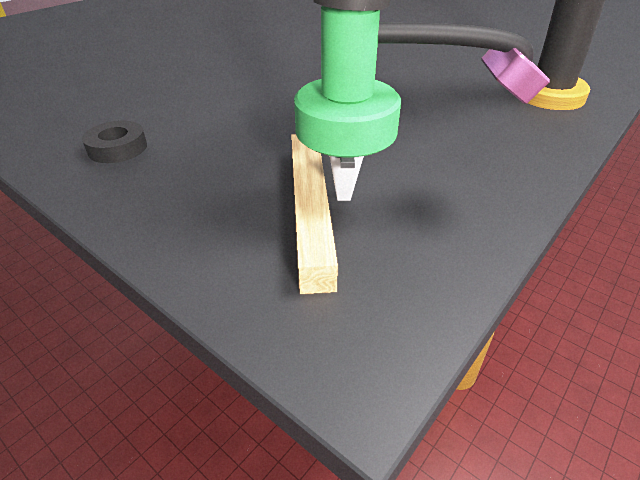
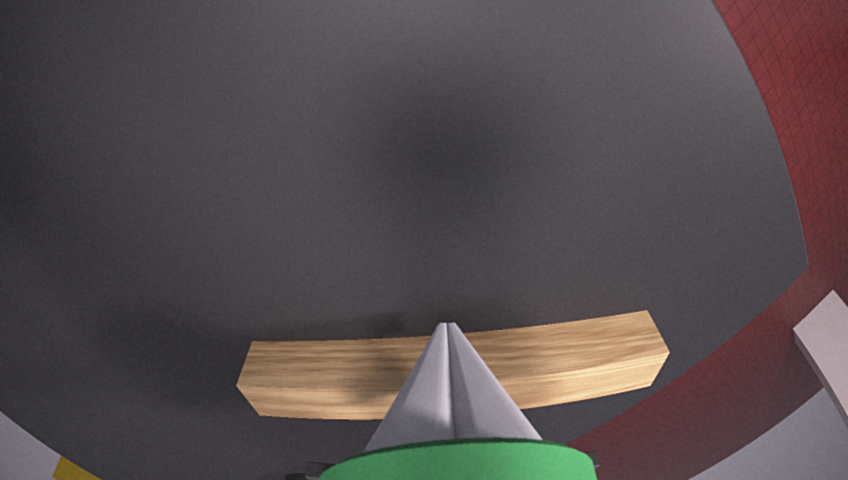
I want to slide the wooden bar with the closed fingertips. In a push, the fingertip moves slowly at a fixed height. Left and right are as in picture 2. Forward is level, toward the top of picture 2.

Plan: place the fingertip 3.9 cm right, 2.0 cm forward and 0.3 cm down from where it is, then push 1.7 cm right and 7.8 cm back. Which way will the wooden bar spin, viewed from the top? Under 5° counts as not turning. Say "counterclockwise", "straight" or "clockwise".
clockwise
